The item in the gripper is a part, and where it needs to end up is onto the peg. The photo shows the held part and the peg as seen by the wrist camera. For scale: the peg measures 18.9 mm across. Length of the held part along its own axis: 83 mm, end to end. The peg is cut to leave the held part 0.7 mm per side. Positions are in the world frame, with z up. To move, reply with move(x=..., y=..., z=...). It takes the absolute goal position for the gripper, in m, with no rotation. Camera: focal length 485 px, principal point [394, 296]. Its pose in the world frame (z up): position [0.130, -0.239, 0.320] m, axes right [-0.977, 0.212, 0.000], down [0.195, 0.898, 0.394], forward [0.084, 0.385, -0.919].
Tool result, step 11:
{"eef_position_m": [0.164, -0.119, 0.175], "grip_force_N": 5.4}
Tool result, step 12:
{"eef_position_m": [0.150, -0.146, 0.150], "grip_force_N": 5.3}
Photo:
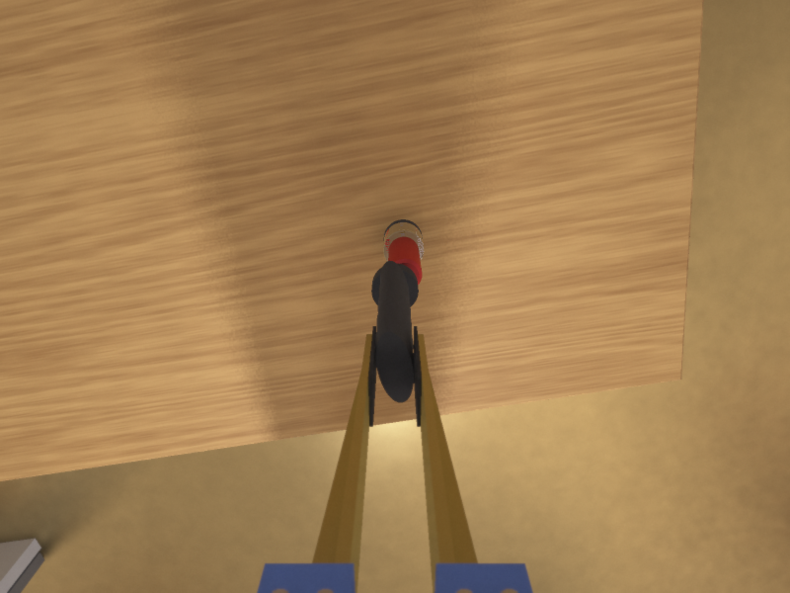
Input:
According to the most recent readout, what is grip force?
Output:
5.3 N
